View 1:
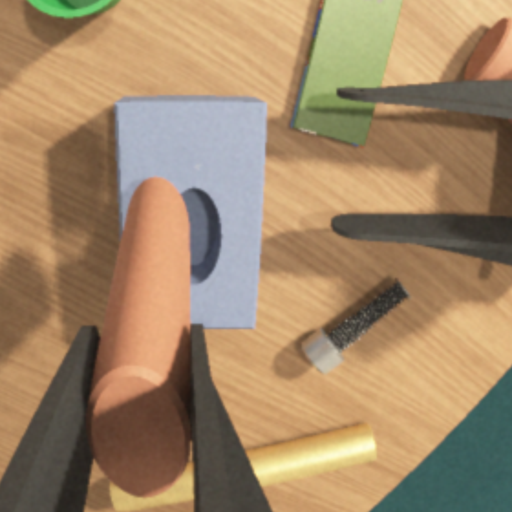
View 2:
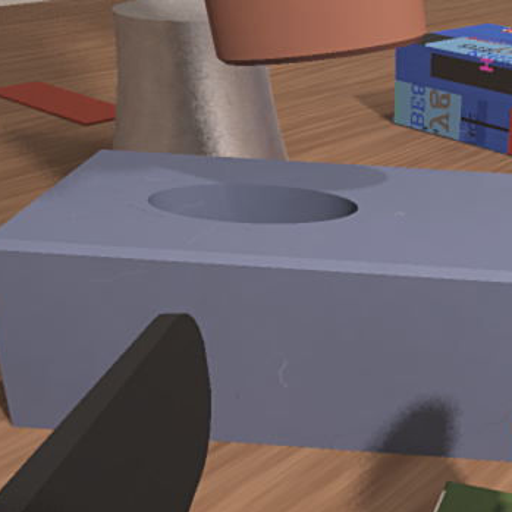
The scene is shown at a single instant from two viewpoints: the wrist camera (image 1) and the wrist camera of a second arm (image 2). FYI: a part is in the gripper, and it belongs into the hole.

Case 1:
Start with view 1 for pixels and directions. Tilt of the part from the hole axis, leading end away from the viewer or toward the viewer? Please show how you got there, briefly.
If it were straight, the part would be seen about 18° from end-on
It's seen about 27° from end-on
Its rear end leans 27 - 18 = 9° away from the viewer, so its leading end points toward the viewer
=> Toward

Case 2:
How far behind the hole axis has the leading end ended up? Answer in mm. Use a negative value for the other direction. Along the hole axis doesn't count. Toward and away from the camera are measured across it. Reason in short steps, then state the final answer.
View 1: leading end at (157, 230), hole at (194, 237)
View 2: leading end at (321, 51), hole at (253, 202)
Let g be the gap along the axis, d the offset away from view 1's camera, and s the offset to the right in view 1
s ≈ -12.1 mm
In view 1 it looks -3.2 mm out along the axis: 0.32 g + 0.94 d + 0.09 s = -3.2
In view 2 it looks 25.4 mm out along the axis: 0.94 g + 0.09 d - 0.32 s = 25.4
Solving: g = 23.9 mm, d = -10.4 mm
=> -10.4
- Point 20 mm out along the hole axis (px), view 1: (195, 257)
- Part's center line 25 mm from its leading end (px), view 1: (153, 271)
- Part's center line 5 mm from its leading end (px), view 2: (316, 21)
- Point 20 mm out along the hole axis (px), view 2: (246, 86)
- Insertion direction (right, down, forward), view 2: [-0.04, 0.87, 0.49]
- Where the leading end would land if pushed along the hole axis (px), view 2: (323, 185)
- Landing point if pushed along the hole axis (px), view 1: (160, 209)

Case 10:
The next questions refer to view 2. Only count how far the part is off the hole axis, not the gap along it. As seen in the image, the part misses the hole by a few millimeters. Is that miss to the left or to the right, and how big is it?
To the right, 12.7 mm

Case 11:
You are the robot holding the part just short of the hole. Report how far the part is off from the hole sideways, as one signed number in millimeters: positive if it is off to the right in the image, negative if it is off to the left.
+12.7 mm
